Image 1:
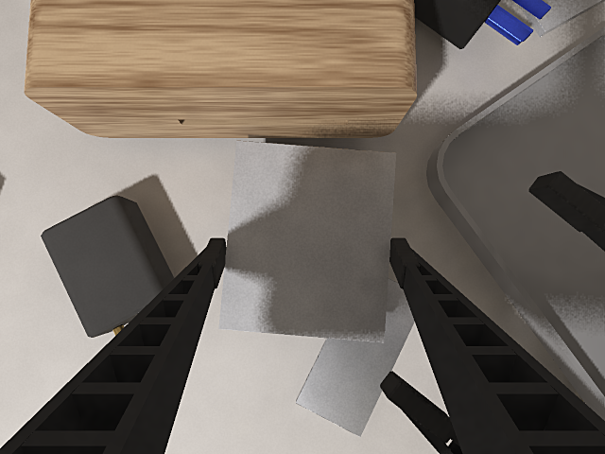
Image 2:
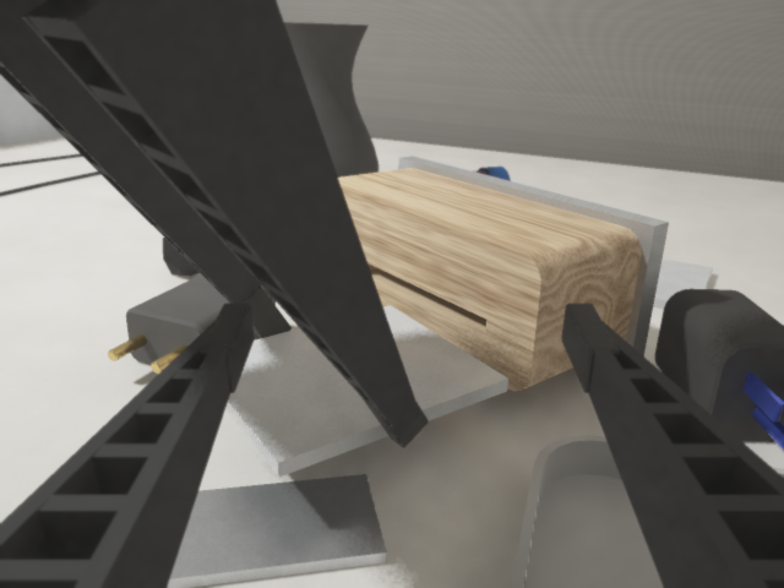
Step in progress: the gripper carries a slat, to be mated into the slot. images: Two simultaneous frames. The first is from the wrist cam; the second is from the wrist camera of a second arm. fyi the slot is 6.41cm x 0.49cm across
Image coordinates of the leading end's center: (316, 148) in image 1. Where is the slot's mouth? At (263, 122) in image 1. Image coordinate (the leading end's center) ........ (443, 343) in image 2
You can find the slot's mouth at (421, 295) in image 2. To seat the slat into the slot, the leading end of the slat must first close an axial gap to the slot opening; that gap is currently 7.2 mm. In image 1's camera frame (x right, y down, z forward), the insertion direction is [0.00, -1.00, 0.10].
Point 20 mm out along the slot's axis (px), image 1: (263, 173)
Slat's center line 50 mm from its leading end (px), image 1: (306, 272)
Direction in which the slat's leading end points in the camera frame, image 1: [0.08, -0.99, 0.07]
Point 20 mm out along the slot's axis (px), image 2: (376, 307)
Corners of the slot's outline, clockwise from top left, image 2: (368, 263), (486, 319), (485, 333), (367, 275)
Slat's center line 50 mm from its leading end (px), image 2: (307, 385)
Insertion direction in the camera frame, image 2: [0.78, -0.21, 0.58]
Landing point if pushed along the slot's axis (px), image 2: (458, 338)
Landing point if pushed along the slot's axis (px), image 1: (316, 130)
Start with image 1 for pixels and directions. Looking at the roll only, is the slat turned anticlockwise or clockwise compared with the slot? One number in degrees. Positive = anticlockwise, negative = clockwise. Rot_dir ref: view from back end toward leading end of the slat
0
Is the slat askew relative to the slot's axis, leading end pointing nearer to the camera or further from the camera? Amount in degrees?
Nearer, 2 degrees
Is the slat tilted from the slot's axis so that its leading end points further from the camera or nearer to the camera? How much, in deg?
Nearer, 2 degrees
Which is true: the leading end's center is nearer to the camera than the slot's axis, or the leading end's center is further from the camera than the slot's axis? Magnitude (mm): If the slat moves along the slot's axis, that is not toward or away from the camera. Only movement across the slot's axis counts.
Further, 8.4 mm
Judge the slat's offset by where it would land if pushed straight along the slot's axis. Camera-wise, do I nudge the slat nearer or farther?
nearer
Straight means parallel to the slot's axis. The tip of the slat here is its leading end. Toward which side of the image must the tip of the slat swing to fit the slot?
Left
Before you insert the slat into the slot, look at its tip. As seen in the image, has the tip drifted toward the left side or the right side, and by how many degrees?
The right side, 5 degrees
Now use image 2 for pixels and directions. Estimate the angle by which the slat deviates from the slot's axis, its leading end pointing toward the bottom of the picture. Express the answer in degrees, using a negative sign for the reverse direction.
1
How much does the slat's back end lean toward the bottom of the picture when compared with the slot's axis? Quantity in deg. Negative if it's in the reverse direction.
-1
